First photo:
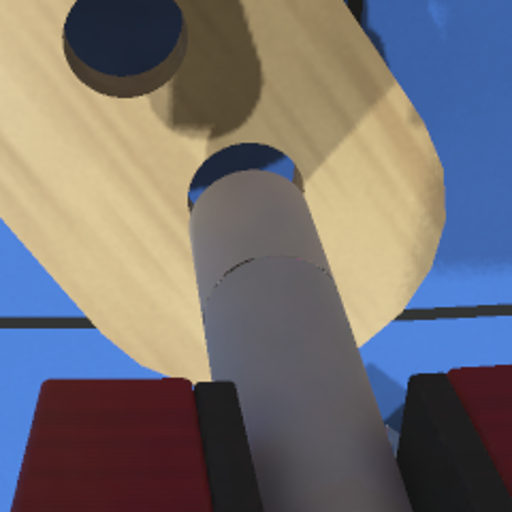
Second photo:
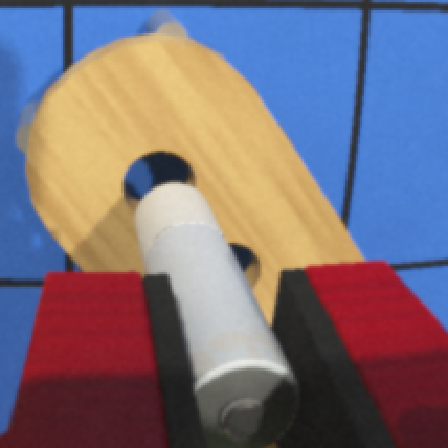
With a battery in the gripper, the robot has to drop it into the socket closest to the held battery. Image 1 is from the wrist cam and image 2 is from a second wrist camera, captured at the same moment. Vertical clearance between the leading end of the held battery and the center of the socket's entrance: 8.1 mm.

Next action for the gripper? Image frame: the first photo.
Tilt the battery's rear end 3° toward the camera, pivoting on its tip. Move the battery 1.7 mm away from the camera. Then slide it straight in.
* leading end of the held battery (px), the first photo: [249, 222]
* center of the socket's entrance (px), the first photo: [246, 197]
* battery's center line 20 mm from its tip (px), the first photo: [283, 361]
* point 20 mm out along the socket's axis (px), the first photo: [279, 308]
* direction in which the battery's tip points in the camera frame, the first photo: [0.01, -0.38, 0.93]
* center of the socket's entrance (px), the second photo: [159, 185]
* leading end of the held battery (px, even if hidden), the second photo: [172, 217]
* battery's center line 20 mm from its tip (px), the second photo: [196, 284]
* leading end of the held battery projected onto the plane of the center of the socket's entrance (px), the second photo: [165, 194]
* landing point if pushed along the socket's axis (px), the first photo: [237, 183]
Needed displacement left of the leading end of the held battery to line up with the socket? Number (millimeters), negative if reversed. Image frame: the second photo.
+0.4
